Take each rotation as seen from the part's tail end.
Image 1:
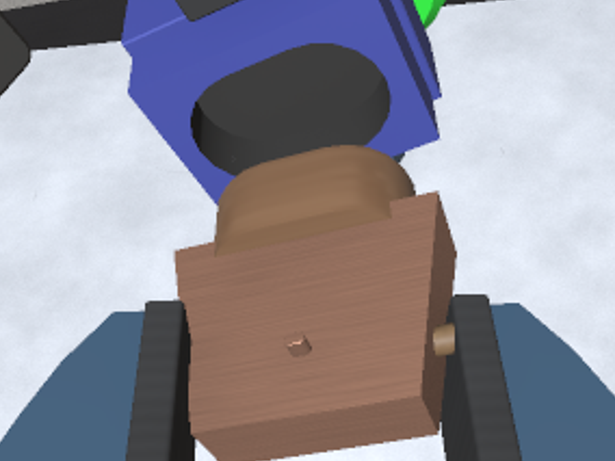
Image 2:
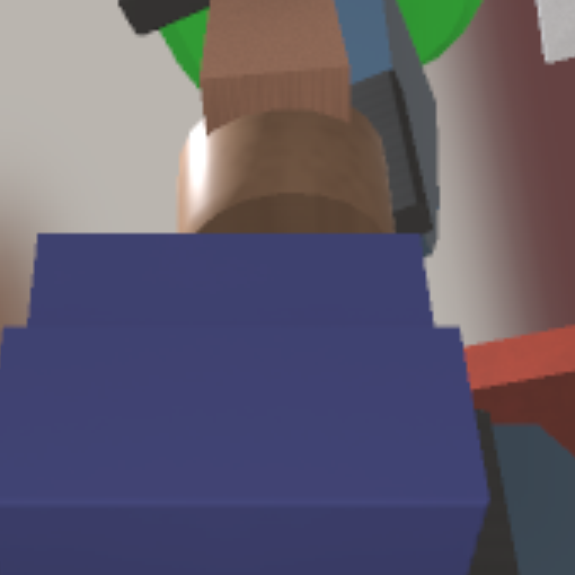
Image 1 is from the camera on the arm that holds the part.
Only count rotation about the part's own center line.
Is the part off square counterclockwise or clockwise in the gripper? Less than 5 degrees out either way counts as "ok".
counterclockwise

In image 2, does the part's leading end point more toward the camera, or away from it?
toward

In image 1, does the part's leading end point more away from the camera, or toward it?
away
